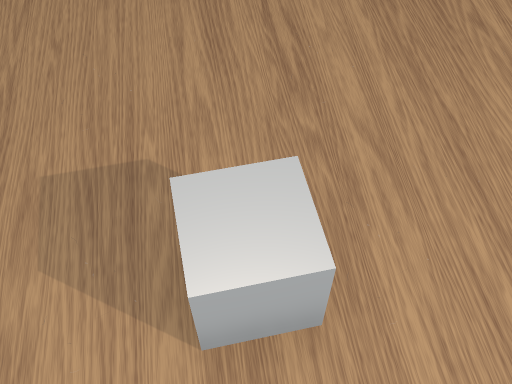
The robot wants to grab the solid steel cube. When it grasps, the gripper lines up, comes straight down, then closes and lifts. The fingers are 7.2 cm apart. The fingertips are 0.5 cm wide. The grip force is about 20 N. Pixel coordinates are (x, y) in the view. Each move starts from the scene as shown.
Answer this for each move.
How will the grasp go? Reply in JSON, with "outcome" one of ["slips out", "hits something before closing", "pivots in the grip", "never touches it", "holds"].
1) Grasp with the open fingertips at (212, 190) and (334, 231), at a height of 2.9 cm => {"outcome": "slips out"}
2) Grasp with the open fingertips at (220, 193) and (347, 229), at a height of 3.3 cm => {"outcome": "slips out"}
